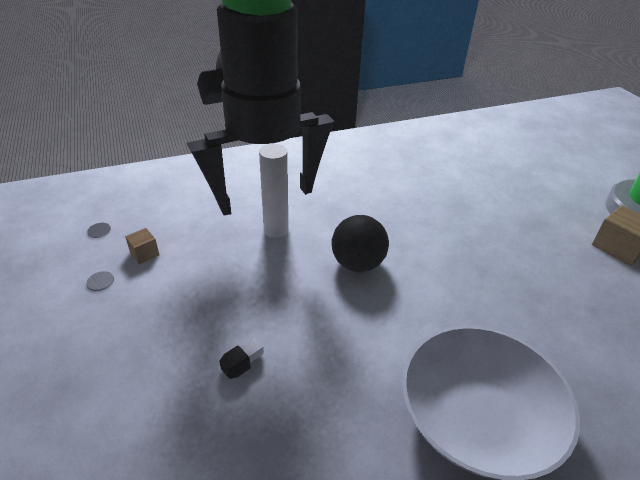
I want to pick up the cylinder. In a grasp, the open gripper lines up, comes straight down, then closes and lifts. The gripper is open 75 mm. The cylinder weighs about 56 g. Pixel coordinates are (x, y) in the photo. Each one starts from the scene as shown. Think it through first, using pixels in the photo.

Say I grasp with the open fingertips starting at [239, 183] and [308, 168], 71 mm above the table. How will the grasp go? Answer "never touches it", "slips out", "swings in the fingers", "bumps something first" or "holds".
Way in: clear.
The fingers overlap it by 30 mm from their tips.
Width at the pads: 27 mm
Once gripped, the pads press on it head-on.
Weight: about 56 g
Center of mass: [274, 192], 0 mm horizontally from the middle of where it's gripped
The pads can hold that.
Answer: holds

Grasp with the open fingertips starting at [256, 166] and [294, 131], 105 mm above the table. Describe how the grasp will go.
Way in: clear.
Between the pads: nothing. They close 3 mm short of it.
Answer: The fingers miss it, and close on air.

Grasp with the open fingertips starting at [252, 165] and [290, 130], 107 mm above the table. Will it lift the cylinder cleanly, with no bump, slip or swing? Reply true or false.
Way in: clear.
Between the pads: nothing. They close 6 mm short of it.
Answer: false

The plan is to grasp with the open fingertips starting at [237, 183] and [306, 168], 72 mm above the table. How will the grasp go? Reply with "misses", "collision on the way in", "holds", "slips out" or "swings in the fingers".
Way in: clear.
The fingers overlap it by 29 mm from their tips.
Width at the pads: 27 mm
Once gripped, the pads press on it head-on.
Weight: about 56 g
Center of mass: [274, 192], 0 mm horizontally from the middle of where it's gripped
The pads can hold that.
Answer: holds

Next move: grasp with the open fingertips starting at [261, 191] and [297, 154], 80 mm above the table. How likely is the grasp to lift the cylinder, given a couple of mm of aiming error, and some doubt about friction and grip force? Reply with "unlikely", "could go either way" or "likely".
Way in: clear.
The fingers overlap it by 22 mm from their tips.
Width at the pads: 27 mm
Once gripped, the pads press on it about 10° from head-on.
Weight: about 56 g
Center of mass: [274, 192], 9 mm horizontally from the middle of where it's gripped
The pads can hold that.
Answer: likely
